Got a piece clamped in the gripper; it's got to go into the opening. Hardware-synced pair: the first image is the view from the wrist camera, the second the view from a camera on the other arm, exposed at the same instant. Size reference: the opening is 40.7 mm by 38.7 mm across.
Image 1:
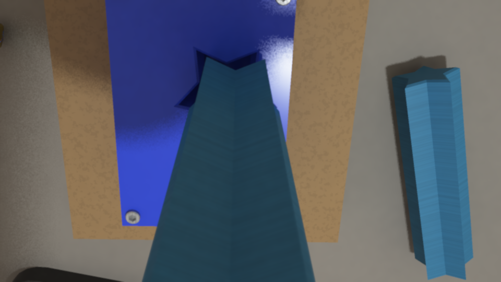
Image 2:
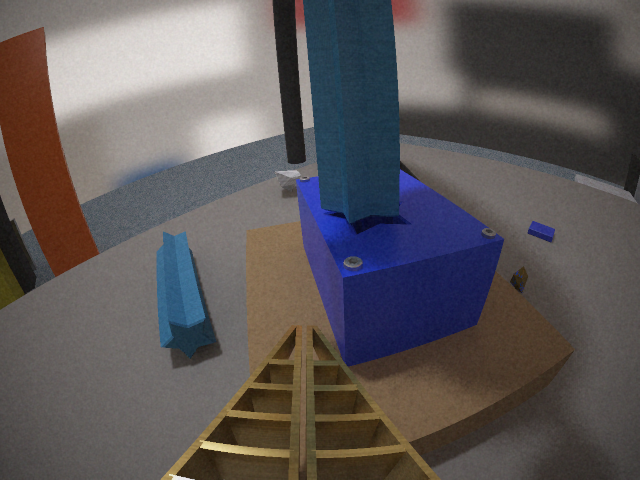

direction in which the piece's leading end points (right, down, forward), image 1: [-0.02, -0.43, 0.90]
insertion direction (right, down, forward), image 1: [-0.04, -0.38, 0.93]

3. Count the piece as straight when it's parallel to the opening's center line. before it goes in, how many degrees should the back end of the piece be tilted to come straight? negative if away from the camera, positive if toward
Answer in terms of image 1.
+3°

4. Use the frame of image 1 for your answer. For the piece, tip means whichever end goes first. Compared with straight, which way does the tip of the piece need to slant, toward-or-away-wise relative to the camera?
Away from the camera
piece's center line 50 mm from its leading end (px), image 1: (233, 146)
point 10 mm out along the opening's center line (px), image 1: (225, 98)

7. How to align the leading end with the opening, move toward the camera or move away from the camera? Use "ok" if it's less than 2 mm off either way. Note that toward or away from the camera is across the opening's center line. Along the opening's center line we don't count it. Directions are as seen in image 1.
ok
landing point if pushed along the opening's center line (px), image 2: (362, 213)
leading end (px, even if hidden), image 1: (234, 95)
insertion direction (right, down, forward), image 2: [0.08, 0.87, 0.49]
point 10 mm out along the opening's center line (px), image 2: (369, 193)
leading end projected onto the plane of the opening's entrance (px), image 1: (234, 93)
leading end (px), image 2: (362, 209)
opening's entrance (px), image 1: (225, 92)
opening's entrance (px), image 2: (369, 212)
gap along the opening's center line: 2.1 mm

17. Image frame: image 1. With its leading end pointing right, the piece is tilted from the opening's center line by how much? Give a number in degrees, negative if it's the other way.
0

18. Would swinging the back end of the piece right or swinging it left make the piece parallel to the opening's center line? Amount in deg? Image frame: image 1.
0°
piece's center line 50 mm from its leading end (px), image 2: (357, 104)

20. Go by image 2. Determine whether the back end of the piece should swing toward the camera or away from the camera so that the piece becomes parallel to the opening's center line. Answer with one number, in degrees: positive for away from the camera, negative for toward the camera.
-3

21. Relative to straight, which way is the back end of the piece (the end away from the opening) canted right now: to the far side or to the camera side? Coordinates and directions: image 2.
Far side
